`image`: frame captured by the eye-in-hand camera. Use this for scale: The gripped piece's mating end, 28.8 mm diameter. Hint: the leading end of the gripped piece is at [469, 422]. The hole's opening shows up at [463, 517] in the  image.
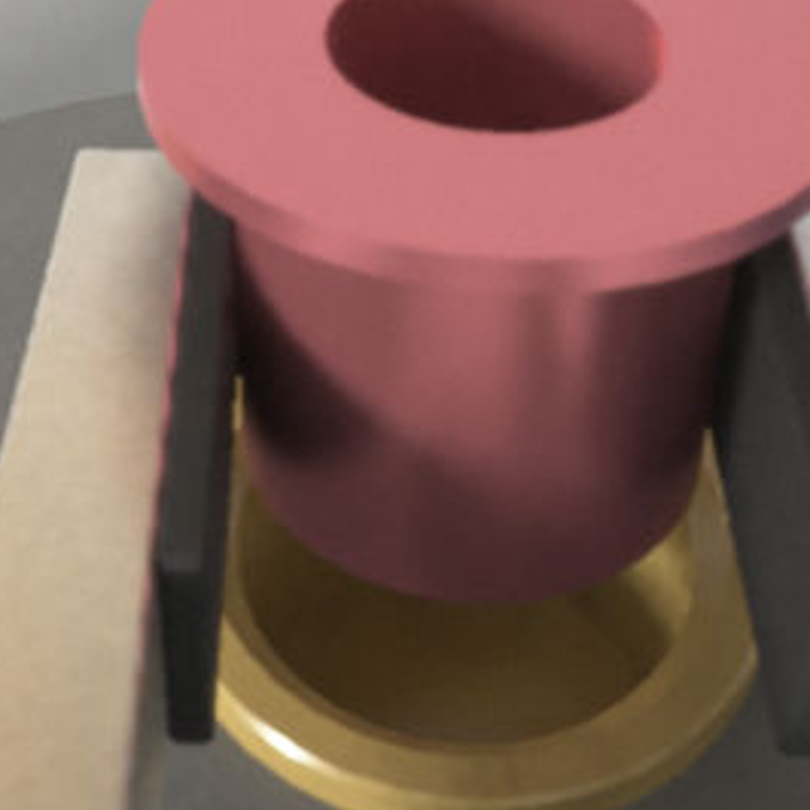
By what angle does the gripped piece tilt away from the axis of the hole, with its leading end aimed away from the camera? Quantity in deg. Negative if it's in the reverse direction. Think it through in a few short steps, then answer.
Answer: If it were straight, the gripped piece would be seen about 42° from end-on
It's seen about 47° from end-on
Its rear end leans 47 - 42 = 5° away from the camera, so its leading end points towards the camera
Final answer: -5
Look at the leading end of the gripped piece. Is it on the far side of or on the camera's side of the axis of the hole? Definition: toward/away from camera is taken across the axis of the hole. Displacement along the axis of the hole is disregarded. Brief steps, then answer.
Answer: Leading end at [469, 422], hole at [463, 517]
Gap along the axis ≈ 7.8 mm
Pushed straight in, it lands at [464, 503]
Its miss has a component of 14.0 px away from the camera
Scale that way ≈ 12.37 px/mm
Offset = 14.0 / 12.37 = 1.1 mm
Final answer: Far side
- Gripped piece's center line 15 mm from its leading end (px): [482, 230]
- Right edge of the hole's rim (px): [696, 535]
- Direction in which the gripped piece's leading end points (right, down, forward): [-0.01, 0.86, 0.51]
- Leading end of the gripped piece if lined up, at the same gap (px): [468, 436]
